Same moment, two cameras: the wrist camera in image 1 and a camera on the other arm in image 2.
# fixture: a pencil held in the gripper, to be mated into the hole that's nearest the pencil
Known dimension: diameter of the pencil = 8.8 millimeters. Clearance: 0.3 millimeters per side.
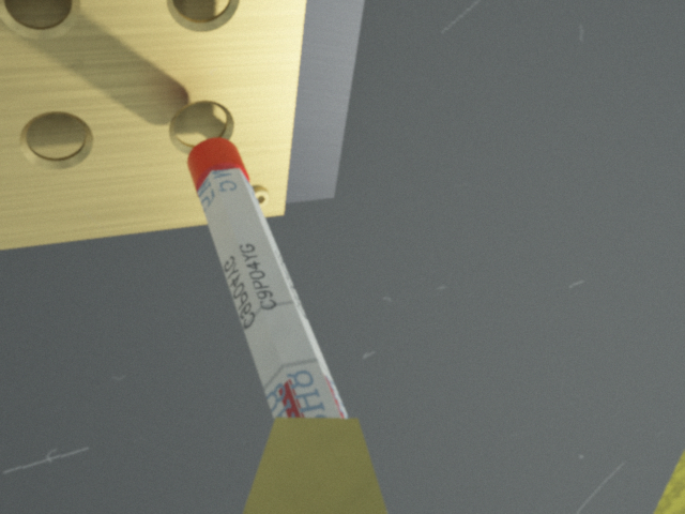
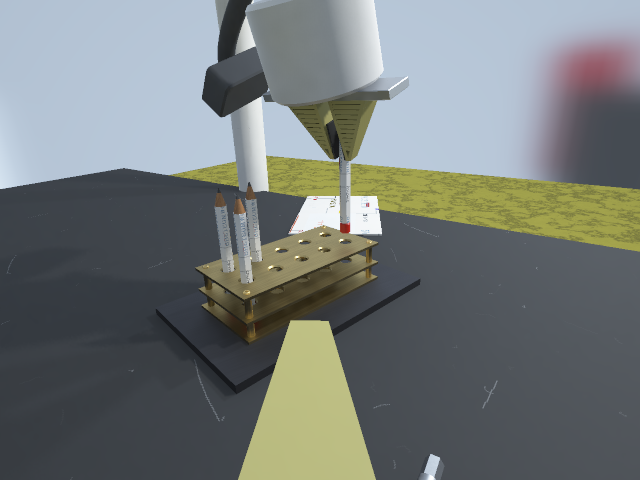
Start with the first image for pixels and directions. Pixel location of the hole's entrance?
[202, 129]

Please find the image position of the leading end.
[212, 156]

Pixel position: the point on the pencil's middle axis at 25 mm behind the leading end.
[250, 256]

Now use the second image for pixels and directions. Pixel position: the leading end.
[345, 232]

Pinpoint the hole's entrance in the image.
[345, 241]

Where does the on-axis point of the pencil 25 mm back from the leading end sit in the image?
[345, 202]

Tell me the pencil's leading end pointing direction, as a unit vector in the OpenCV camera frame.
[0.03, 0.93, 0.36]

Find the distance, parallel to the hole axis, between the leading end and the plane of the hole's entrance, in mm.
8.0 mm

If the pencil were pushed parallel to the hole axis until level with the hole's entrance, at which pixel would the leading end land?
[345, 241]

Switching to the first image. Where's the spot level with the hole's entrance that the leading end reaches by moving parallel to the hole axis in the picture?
[201, 129]

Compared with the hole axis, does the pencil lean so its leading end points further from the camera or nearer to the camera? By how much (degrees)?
0°
